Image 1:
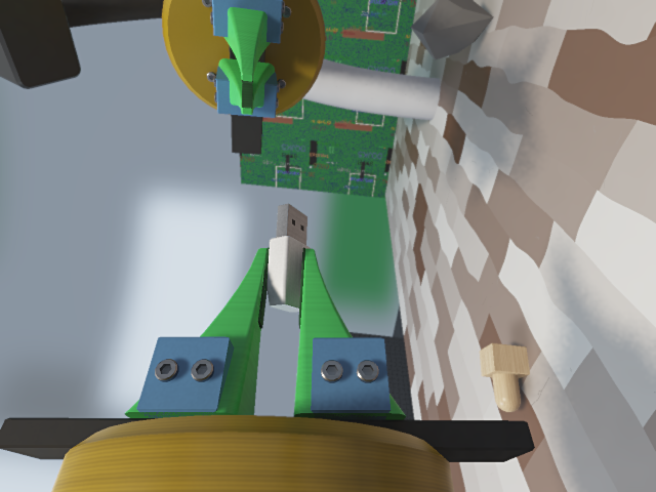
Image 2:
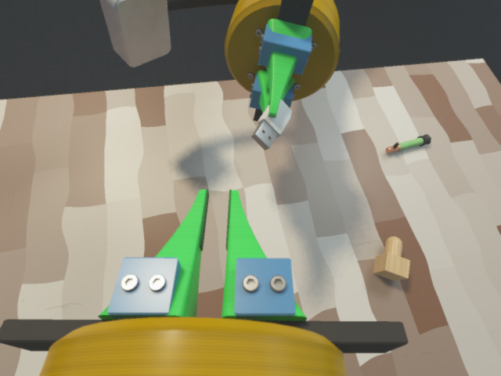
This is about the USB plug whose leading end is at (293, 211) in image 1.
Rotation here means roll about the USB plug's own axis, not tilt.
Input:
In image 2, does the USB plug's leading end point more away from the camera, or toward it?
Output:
Toward
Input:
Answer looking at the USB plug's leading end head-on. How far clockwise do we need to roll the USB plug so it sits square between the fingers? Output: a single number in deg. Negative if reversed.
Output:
-29
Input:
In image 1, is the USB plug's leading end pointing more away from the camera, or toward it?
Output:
Away
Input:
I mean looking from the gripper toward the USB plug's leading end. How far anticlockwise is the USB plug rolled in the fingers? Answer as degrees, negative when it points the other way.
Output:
29
